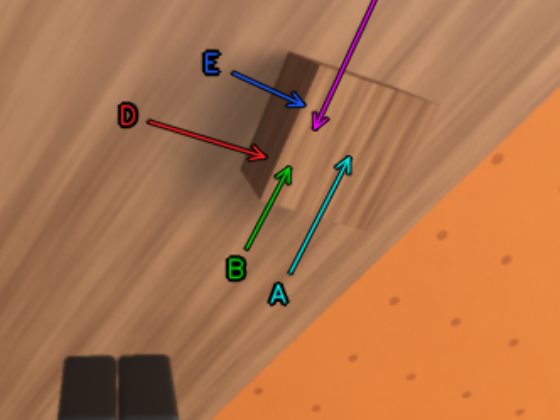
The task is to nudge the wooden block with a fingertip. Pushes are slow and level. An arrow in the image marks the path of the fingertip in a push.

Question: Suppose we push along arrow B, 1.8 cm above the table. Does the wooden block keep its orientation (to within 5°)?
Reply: No.
